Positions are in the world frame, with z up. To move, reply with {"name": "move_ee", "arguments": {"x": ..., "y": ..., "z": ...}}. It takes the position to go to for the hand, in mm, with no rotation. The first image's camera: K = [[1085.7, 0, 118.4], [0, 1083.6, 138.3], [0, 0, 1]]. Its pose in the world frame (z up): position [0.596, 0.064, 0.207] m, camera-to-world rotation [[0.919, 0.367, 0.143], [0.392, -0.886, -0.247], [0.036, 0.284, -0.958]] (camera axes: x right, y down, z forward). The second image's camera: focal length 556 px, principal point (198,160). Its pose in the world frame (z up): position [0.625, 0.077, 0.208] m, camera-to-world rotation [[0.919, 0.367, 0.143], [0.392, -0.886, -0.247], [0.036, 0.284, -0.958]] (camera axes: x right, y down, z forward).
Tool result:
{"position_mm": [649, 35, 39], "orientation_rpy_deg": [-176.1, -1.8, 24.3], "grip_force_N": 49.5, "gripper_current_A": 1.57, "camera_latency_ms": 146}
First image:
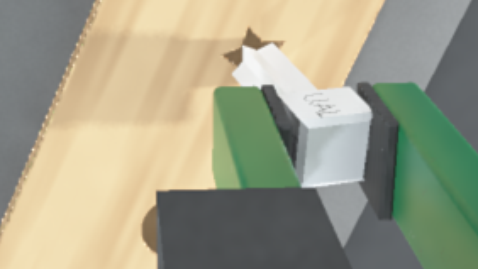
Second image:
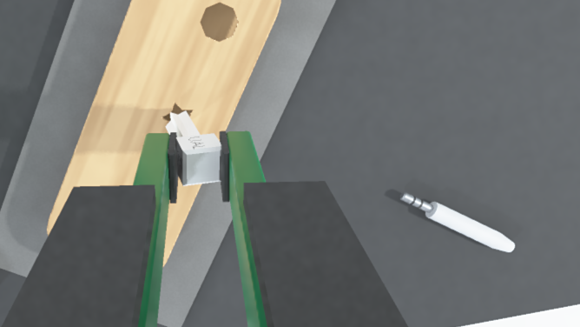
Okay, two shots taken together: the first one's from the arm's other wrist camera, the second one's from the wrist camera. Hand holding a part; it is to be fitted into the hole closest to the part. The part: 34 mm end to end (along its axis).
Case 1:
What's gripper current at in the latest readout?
1.57 A
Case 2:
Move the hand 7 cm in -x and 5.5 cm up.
{"name": "move_ee", "arguments": {"x": 579, "y": 35, "z": 94}}
